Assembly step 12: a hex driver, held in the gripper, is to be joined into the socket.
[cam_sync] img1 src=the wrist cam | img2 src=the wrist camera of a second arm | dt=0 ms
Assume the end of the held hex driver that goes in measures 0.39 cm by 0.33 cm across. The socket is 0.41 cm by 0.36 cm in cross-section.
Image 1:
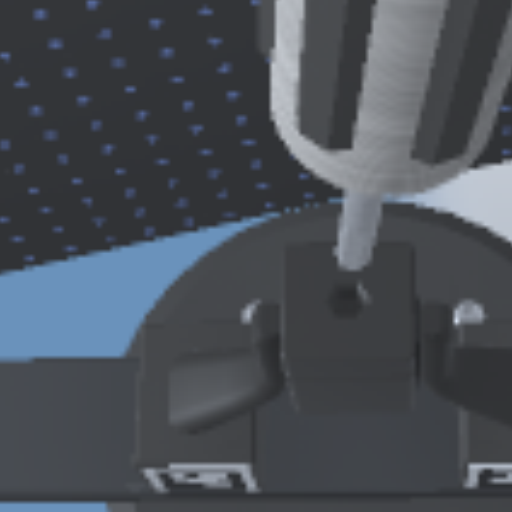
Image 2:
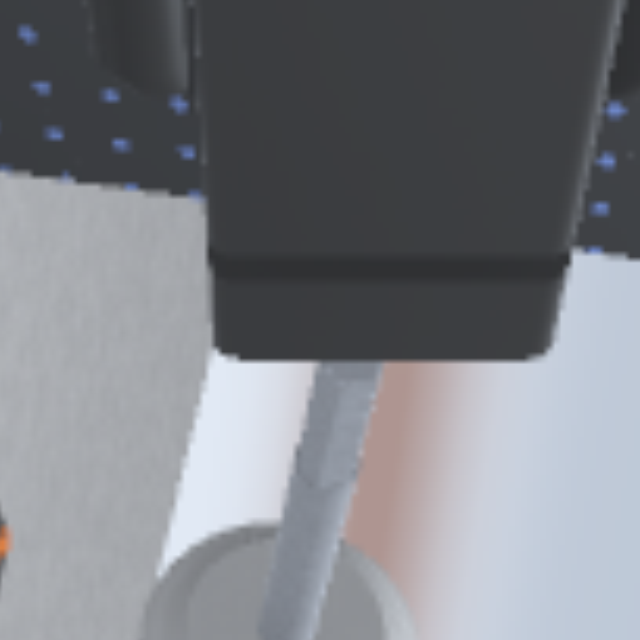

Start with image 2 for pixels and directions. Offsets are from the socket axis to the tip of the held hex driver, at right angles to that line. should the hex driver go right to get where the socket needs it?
yes

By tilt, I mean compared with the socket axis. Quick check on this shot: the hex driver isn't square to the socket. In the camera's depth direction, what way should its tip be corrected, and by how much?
Away from the camera, 2.1°

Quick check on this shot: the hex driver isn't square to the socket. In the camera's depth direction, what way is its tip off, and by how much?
Toward the camera, 2.1°

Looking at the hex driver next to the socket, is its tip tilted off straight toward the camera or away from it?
Its tip is tilted off toward the camera.

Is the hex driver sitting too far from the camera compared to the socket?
Yes

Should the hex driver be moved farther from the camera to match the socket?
No

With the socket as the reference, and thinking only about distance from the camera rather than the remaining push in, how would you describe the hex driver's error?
Further from the camera than the target

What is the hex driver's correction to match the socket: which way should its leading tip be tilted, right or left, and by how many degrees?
Left, 6.6 degrees
